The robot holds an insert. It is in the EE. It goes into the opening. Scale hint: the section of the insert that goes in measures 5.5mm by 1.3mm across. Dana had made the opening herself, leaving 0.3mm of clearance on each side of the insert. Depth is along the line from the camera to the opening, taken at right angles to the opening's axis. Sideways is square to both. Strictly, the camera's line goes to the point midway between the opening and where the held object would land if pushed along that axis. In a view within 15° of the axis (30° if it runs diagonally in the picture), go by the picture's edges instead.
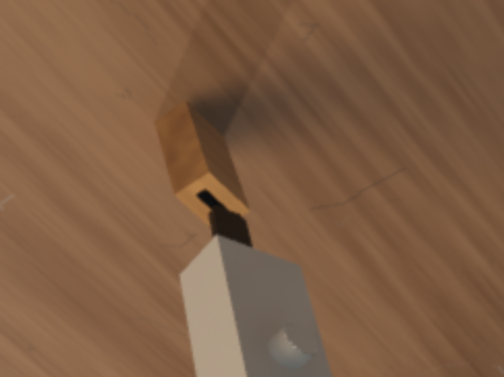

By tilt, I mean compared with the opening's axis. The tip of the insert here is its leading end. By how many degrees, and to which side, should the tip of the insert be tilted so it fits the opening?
4° to the left

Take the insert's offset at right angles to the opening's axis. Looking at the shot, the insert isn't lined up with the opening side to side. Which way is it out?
Right

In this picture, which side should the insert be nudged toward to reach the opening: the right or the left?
It should be nudged toward the left.

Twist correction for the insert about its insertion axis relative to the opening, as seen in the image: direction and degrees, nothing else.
clockwise 22°
